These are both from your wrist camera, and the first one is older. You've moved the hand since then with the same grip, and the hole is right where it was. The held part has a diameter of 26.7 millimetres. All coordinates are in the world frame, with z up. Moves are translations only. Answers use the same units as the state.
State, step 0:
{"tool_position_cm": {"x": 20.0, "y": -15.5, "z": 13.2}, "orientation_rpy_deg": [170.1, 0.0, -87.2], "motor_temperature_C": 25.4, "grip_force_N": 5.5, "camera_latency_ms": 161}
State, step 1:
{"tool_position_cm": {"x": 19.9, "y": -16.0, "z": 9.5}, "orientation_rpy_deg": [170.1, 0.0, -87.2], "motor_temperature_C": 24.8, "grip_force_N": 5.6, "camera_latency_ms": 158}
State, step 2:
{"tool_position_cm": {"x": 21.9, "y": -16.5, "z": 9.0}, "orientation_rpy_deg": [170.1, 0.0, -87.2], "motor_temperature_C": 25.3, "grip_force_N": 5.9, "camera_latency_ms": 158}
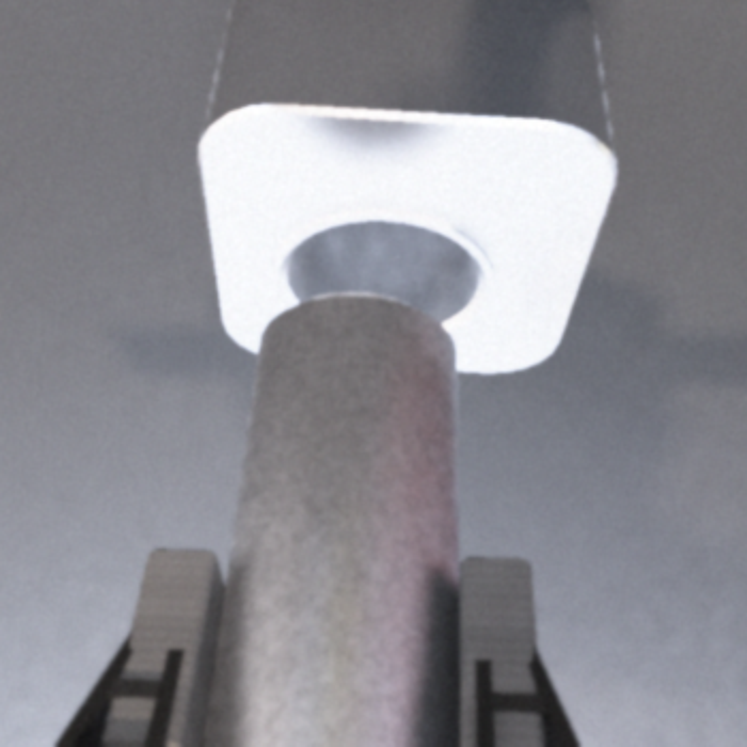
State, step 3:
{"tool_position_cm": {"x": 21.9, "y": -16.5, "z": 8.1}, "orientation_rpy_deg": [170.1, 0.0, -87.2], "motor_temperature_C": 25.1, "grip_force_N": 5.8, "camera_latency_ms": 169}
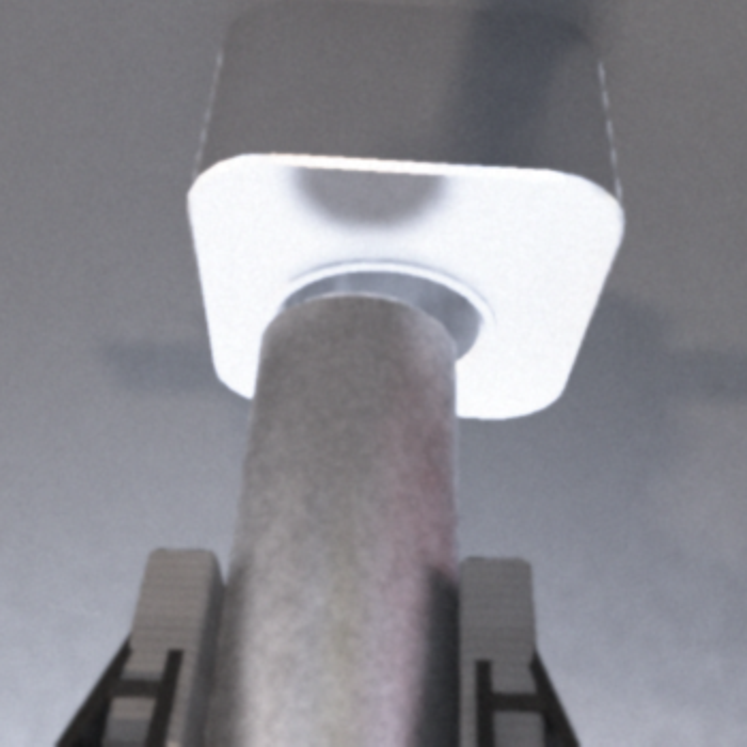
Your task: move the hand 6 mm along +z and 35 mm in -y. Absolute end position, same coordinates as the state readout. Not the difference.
{"x": 21.9, "y": -20.0, "z": 8.7}
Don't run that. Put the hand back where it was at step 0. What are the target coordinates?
{"x": 20.0, "y": -15.5, "z": 13.2}
